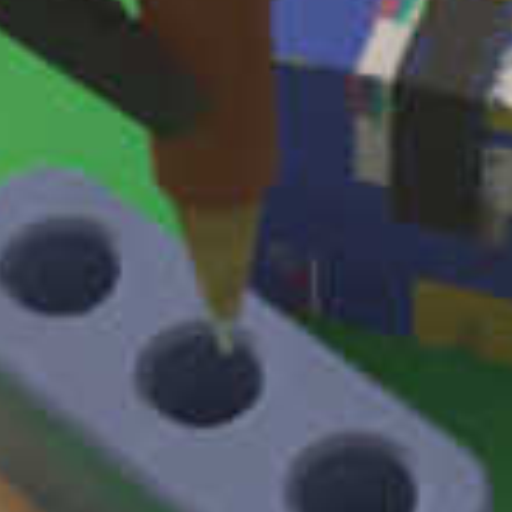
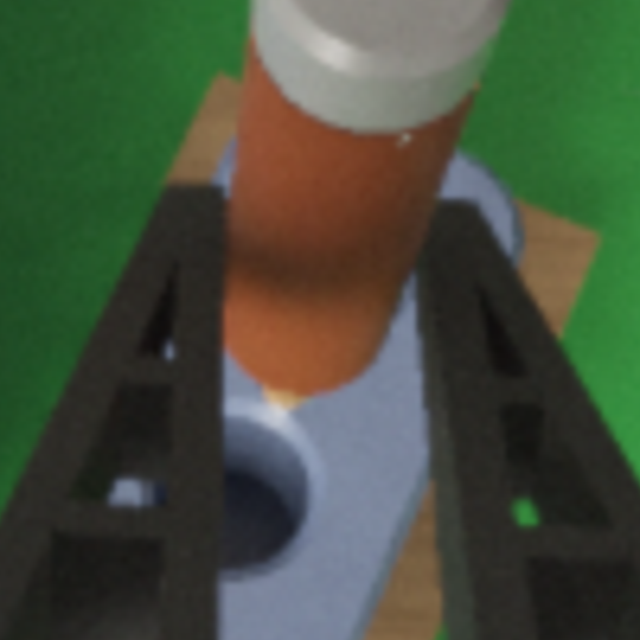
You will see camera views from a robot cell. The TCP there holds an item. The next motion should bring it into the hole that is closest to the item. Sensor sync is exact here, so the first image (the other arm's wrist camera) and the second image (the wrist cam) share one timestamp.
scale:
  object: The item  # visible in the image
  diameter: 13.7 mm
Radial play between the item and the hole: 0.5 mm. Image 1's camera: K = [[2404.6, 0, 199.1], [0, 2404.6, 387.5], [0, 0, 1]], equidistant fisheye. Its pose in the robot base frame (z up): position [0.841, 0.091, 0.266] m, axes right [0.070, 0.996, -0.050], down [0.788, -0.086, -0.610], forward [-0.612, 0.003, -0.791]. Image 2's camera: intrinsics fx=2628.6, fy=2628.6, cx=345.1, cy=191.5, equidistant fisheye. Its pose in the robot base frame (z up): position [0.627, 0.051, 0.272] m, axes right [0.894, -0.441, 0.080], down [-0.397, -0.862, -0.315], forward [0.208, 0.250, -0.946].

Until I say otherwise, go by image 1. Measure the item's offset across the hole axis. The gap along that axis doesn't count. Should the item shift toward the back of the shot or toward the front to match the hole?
Toward the back
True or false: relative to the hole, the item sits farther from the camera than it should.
False
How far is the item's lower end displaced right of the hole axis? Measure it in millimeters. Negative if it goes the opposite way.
+3.0
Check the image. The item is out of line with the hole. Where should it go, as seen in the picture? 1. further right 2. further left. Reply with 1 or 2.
2
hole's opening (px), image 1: [204, 374]
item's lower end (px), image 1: [227, 348]
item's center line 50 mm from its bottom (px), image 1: [206, 45]
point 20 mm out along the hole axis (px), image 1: [195, 269]
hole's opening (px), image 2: [232, 489]
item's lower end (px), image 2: [280, 407]
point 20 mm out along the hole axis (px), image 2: [241, 441]
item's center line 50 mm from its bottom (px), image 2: [320, 241]
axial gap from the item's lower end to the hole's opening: 11.6 mm
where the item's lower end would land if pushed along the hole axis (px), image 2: [273, 436]
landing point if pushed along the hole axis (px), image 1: [230, 408]
